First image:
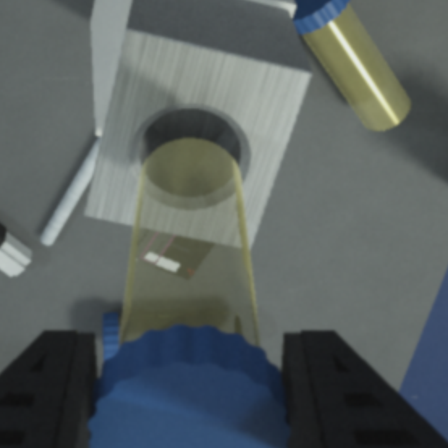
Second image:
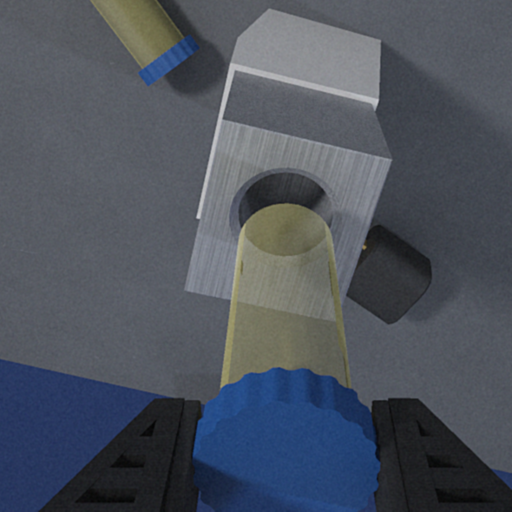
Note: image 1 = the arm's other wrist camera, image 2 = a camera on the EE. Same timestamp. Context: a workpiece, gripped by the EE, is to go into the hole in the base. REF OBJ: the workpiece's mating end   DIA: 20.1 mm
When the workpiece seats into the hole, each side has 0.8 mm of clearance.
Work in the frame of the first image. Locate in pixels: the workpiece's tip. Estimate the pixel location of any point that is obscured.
(190, 181)
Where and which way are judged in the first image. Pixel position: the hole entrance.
(190, 158)
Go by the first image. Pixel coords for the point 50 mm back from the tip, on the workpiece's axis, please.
(189, 370)
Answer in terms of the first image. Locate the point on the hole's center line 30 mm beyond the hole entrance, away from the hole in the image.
(190, 244)
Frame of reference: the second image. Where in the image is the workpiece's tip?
(285, 243)
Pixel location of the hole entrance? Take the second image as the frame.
(285, 219)
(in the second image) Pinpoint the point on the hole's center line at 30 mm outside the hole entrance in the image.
(285, 294)
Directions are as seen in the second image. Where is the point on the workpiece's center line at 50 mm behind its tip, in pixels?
(286, 412)
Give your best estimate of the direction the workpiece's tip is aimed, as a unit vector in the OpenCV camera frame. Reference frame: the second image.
[0.00, -0.44, 0.90]
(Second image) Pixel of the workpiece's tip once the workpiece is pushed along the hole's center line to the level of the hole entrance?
(285, 221)
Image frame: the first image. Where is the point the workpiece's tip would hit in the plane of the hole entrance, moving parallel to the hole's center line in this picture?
(190, 156)
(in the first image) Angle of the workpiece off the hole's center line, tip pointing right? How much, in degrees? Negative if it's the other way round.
0.2
